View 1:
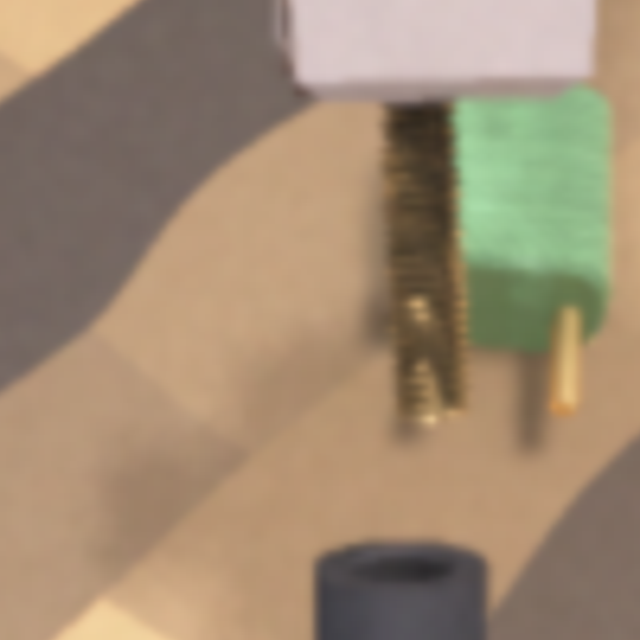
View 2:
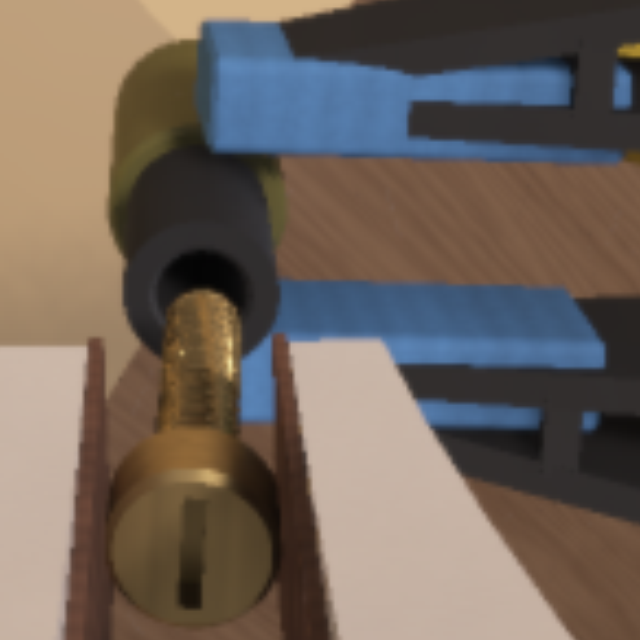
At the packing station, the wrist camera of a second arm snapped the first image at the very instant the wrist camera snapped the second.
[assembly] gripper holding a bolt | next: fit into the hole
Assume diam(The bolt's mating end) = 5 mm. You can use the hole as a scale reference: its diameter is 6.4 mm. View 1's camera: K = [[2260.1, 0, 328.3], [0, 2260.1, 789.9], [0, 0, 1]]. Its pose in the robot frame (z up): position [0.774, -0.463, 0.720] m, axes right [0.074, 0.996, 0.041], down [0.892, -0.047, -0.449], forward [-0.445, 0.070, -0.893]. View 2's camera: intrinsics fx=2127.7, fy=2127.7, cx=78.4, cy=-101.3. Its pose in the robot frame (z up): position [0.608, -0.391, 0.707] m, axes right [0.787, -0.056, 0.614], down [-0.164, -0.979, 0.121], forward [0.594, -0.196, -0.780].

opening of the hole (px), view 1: (400, 565)
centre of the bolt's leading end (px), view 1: (432, 411)
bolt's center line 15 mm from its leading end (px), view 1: (420, 158)
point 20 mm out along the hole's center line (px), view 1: (399, 242)
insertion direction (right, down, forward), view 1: [0.02, 0.92, 0.40]
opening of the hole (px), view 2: (201, 295)
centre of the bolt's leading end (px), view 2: (202, 323)
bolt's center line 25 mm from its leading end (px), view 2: (193, 525)
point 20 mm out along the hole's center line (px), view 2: (207, 421)
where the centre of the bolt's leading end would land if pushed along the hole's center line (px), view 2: (200, 269)
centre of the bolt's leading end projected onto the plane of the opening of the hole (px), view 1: (432, 563)

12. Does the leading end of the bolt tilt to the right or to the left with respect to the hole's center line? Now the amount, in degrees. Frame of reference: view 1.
right, 3 degrees

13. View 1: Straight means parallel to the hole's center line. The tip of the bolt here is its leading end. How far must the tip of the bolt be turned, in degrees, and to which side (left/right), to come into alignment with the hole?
3 degrees, left

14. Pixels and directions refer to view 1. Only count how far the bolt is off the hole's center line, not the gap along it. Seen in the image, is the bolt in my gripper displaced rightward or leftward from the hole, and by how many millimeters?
Rightward, 2 mm

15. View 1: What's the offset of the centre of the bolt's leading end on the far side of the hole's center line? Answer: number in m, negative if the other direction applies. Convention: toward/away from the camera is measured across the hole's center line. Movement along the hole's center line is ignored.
0.000

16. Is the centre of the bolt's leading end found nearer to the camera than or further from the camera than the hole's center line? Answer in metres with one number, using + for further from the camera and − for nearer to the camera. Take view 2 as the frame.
-0.002

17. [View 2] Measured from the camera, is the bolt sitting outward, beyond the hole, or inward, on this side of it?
Inward
